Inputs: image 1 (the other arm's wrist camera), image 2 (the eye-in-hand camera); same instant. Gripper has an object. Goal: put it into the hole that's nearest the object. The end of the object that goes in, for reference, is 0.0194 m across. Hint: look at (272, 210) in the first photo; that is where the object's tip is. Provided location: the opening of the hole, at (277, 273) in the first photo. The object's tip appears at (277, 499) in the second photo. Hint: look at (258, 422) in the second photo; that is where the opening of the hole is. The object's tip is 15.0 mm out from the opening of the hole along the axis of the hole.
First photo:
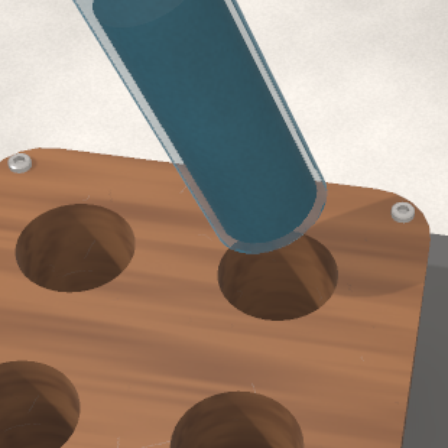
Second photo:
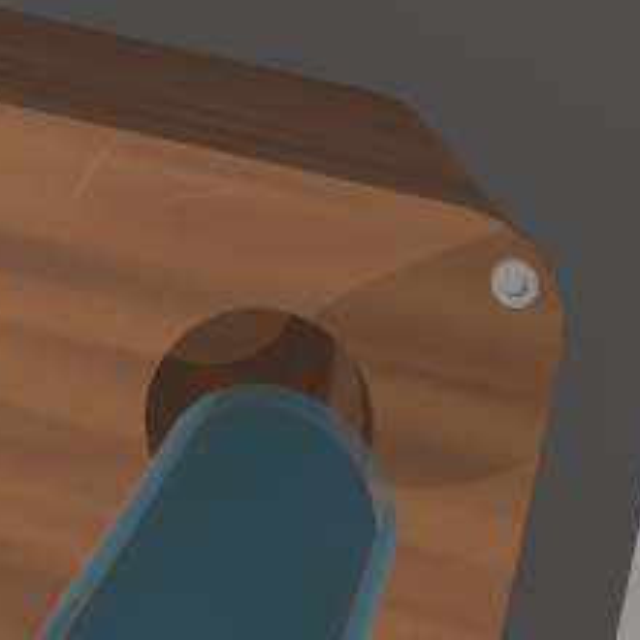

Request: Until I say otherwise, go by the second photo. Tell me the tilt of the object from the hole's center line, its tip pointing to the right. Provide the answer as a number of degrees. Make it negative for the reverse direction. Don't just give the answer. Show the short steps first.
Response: Tip at (277, 499)
20 mm back along its center line: (219, 620)
If it were straight, that would be at (322, 639)
The difference has a component of 92.5 px to the left
At about 14.02 px/mm, that's 92.5 / 14.02 = 6.6 mm
Its back end leans asin(6.6 / 20) = 19° that way, so its tip points to the right
Answer: +19

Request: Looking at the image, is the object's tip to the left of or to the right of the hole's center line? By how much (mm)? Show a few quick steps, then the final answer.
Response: Tip at (277, 499), hole at (258, 422)
Gap along the axis ≈ 15.0 mm
Pushed straight in, it lands at (250, 417)
Its miss has a component of 6.7 px to the left
Scale that way ≈ 11.1 px/mm
Offset = 6.7 / 11.1 = 0.6 mm
Answer: left, 0.6 mm

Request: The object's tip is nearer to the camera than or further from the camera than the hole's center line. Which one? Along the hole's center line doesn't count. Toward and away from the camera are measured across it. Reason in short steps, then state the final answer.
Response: The second photo: tip at (277, 499), hole at (258, 422)
The first photo: tip at (272, 210), hole at (277, 273)
Let g be the gap along the axis, d the offset away from the second photo's camera, and s the offset to the right in the second photo
s ≈ -0.6 mm
In the second photo it looks 5.8 mm out along the axis: 0.43 g + 0.9 d = 5.8
In the first photo it looks 10.1 mm out along the axis: 0.66 g - 0.71 d + 0.25 s = 10.1
Solving: g = 14.8 mm, d = -0.6 mm
Answer: nearer

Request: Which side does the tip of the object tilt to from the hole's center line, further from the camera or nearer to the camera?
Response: further
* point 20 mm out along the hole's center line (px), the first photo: (277, 190)
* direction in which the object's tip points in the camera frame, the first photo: [0.34, 0.57, 0.75]
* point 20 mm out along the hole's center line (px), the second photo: (297, 536)
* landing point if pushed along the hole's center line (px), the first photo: (273, 272)
